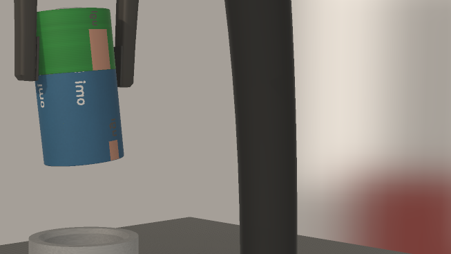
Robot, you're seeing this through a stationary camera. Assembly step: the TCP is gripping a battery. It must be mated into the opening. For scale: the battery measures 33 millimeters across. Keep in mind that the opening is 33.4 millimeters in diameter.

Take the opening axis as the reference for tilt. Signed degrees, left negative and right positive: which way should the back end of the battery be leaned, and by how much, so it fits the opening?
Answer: +6°
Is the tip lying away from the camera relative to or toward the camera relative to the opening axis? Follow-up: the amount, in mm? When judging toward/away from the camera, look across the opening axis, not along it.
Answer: Hard to tell from this view: somewhere between 7.0 mm toward and 4.0 mm away. I'd look again from closer, or from another side.
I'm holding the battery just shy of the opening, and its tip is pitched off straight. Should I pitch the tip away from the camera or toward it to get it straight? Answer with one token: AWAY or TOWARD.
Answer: TOWARD
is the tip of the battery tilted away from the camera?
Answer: yes
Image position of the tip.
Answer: [84, 160]
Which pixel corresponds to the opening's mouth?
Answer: [84, 236]
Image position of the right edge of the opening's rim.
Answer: [124, 235]
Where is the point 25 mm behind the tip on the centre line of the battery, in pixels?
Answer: [78, 100]
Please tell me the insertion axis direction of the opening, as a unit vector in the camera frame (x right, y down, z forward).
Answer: [-0.01, 1.00, 0.04]
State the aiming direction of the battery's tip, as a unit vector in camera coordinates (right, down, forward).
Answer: [0.08, 0.99, 0.12]
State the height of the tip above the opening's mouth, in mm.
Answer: 31.8 mm
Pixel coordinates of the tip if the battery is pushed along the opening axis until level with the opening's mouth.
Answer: [84, 236]
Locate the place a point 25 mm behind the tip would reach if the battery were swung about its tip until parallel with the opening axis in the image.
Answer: [84, 100]
